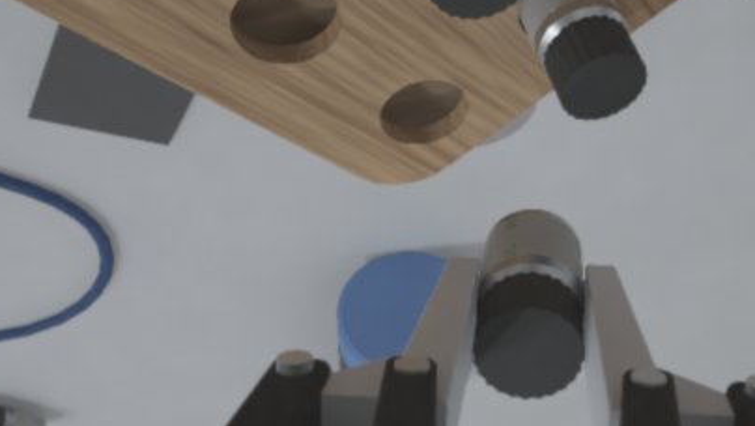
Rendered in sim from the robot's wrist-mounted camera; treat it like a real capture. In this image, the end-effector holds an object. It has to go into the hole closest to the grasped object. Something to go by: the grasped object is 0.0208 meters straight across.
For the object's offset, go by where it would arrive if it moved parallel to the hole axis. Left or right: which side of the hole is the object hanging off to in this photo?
right
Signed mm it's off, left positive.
-14 mm
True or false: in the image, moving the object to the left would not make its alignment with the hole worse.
True
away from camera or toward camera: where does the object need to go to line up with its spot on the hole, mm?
away from camera, 2 mm
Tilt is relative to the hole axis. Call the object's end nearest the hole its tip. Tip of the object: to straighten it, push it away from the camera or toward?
Toward
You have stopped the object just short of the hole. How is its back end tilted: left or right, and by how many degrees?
Left, 12°
